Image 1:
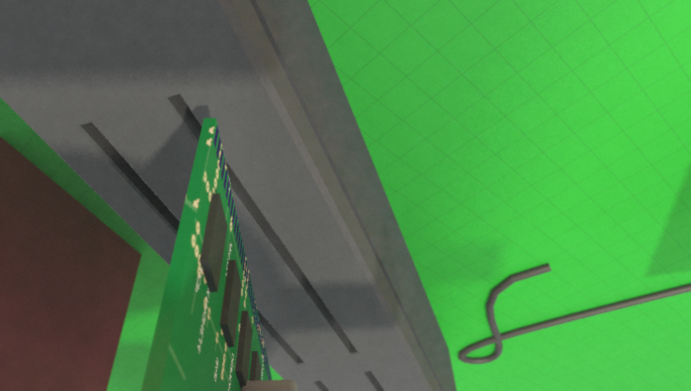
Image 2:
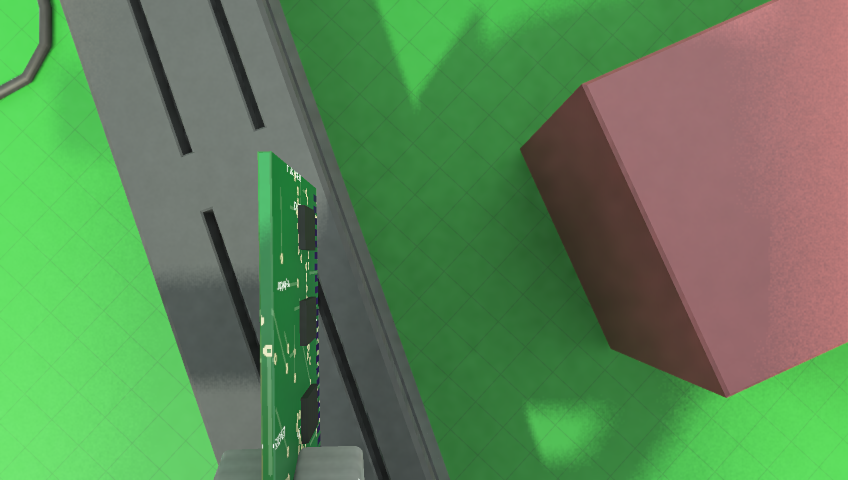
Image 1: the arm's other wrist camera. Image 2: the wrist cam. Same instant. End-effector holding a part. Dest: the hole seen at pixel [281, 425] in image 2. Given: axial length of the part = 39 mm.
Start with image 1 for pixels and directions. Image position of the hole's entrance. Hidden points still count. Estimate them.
x=289, y=262

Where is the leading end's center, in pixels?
x=249, y=294

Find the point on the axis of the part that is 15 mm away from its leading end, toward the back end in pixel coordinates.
x=242, y=368

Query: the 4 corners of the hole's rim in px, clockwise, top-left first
x=173, y=108, x=185, y=104, x=355, y=350, x=348, y=351

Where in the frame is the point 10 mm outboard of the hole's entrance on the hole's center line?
x=288, y=306

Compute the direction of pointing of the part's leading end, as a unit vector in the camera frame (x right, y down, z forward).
[-0.04, -0.73, 0.68]

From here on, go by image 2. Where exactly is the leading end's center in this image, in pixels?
x=315, y=429

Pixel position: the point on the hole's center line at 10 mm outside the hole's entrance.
x=269, y=440

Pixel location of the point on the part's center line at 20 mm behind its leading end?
x=296, y=467

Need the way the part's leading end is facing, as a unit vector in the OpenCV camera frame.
[-0.03, 0.04, 1.00]

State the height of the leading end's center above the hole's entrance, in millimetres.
6.5 mm

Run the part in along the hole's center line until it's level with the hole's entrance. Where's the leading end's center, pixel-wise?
x=321, y=420

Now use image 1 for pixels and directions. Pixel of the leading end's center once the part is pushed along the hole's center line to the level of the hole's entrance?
x=252, y=266

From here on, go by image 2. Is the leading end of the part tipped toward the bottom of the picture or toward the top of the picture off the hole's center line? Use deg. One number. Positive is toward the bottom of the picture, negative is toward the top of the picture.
0

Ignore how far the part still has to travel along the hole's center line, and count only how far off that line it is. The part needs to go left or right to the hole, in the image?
Left

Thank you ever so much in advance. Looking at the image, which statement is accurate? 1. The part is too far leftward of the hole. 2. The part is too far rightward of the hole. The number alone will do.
2

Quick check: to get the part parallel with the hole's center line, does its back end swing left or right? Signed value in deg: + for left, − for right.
1

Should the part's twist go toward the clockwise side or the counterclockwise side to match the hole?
counterclockwise

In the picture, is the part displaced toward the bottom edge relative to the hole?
No

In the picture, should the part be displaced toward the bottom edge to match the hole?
Yes
